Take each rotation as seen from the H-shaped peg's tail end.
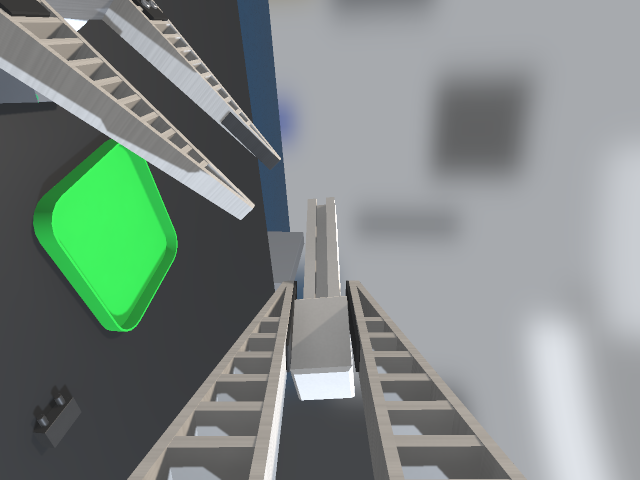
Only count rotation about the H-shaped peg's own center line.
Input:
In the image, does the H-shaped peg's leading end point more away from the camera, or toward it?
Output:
away
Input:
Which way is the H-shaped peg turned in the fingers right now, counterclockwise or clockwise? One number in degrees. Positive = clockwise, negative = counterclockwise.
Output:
-7
